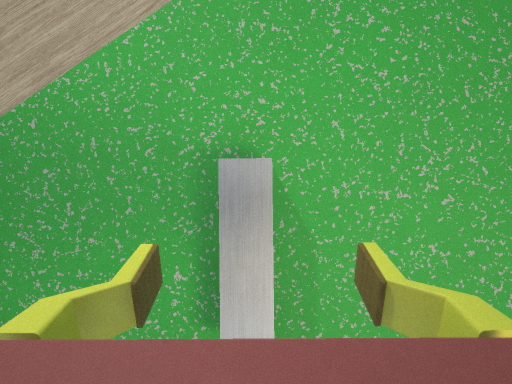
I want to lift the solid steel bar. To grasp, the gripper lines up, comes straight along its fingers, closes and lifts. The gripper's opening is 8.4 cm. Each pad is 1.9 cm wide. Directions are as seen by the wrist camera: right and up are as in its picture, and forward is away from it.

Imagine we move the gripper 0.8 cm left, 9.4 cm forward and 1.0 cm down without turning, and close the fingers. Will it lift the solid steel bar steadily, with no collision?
Yes
